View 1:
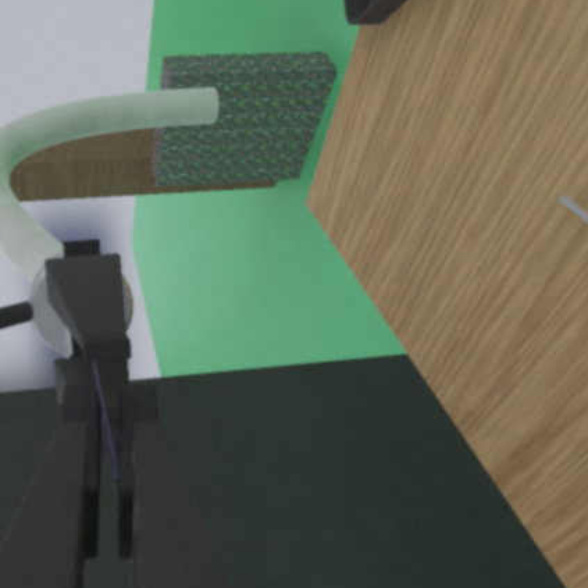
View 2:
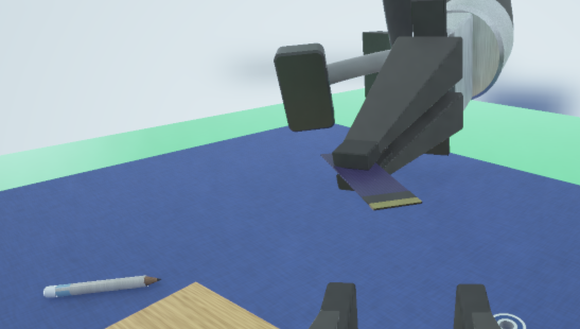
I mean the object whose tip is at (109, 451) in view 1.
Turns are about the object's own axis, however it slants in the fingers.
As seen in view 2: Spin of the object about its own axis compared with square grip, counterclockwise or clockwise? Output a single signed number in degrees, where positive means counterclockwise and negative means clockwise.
-13

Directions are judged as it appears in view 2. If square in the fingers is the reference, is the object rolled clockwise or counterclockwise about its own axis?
Clockwise

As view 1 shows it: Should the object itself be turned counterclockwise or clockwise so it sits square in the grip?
Clockwise

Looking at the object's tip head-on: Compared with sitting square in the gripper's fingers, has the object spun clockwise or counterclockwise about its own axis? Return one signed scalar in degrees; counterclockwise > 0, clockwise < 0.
-13
